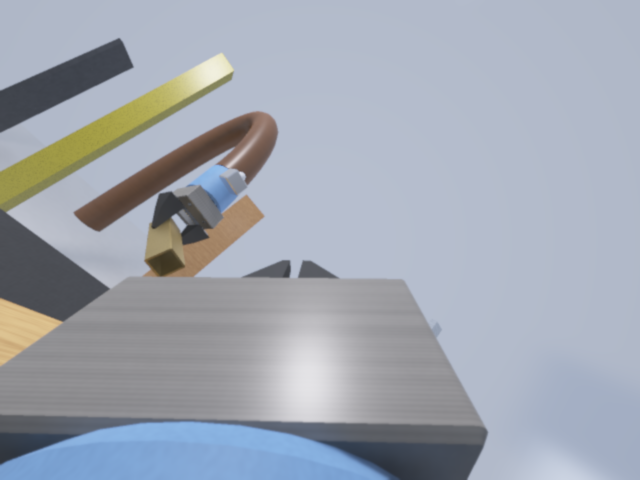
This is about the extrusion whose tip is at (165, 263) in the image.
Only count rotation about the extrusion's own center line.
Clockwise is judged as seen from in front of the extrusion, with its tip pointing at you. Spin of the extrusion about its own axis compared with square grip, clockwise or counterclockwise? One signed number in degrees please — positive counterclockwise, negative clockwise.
-7.8
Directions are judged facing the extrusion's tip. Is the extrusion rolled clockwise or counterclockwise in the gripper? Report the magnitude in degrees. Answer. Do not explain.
7.8° clockwise
